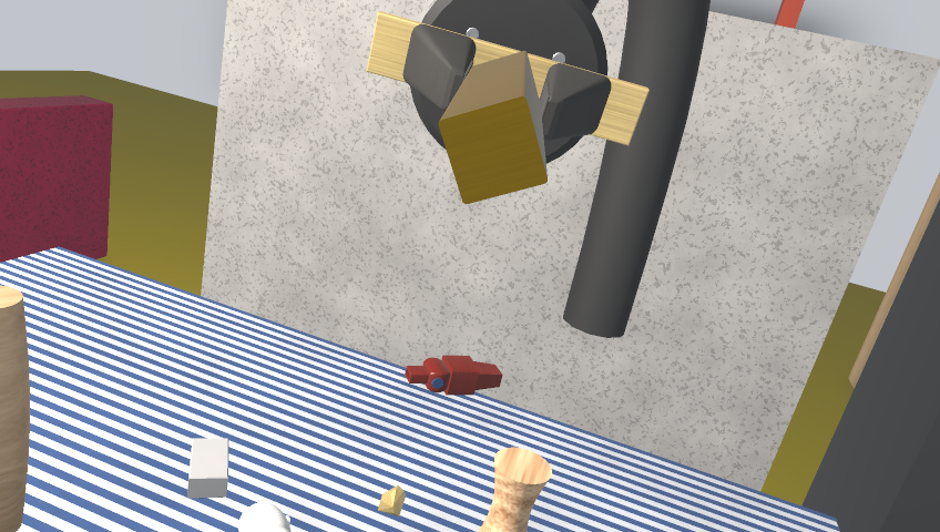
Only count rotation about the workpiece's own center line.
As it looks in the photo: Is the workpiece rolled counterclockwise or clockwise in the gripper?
Counterclockwise

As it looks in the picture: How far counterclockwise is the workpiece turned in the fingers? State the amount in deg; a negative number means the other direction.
32

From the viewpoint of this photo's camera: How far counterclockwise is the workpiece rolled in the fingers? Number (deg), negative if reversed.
32

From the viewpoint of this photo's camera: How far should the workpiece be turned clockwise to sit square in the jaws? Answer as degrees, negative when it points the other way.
32
